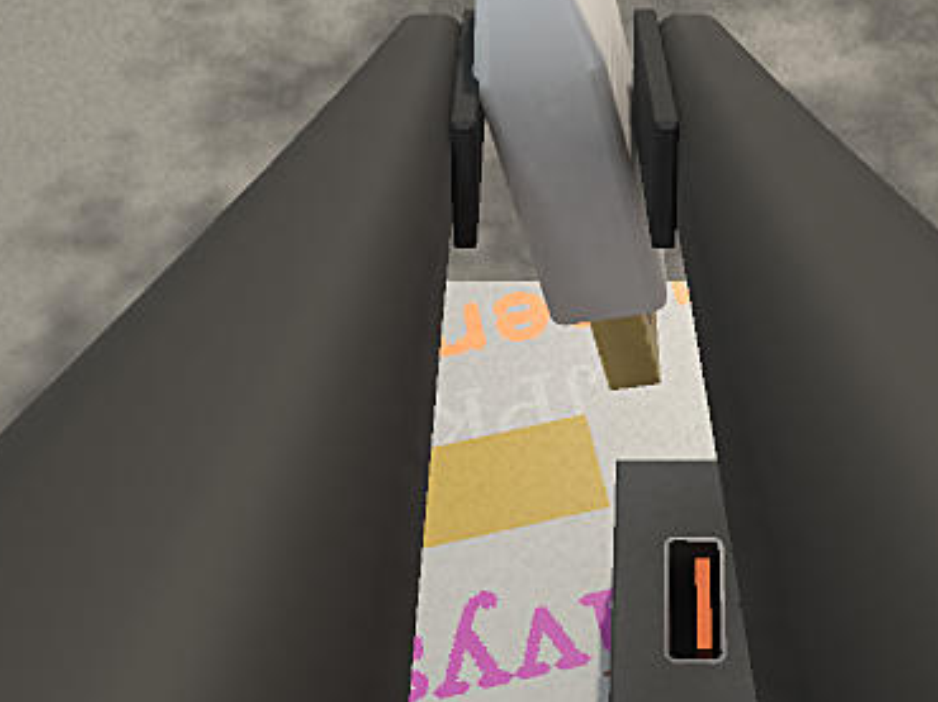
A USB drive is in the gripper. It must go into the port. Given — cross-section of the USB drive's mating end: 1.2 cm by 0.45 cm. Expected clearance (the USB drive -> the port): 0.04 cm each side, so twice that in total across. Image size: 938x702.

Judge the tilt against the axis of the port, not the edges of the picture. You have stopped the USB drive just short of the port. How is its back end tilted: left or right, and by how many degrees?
Left, 8°

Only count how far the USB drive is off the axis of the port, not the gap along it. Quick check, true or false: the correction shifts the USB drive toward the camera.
True

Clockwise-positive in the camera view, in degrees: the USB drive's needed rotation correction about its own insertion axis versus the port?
4°

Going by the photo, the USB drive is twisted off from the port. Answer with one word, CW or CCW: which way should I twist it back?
CW

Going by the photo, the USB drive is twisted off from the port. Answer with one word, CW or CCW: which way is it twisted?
CCW

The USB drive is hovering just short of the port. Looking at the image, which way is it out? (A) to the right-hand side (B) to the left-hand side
B

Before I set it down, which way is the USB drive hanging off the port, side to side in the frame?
Left
